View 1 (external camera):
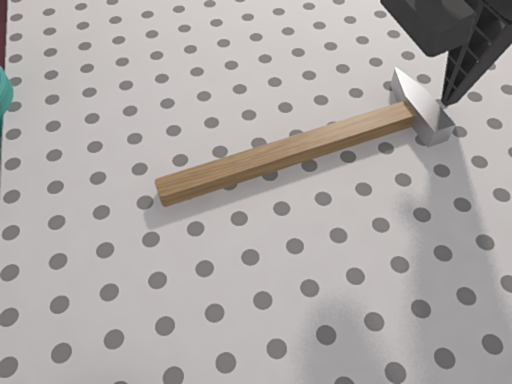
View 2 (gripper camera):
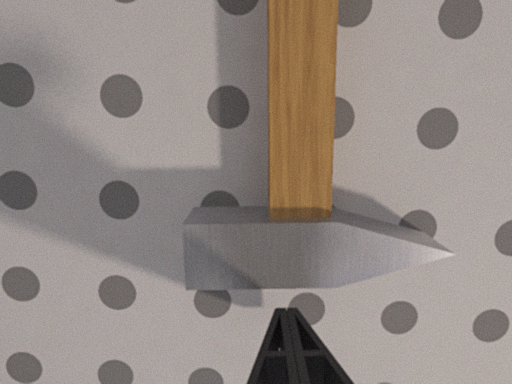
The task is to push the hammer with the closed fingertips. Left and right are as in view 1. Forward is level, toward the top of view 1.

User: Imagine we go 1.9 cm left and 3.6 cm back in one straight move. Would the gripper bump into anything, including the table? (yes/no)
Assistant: yes
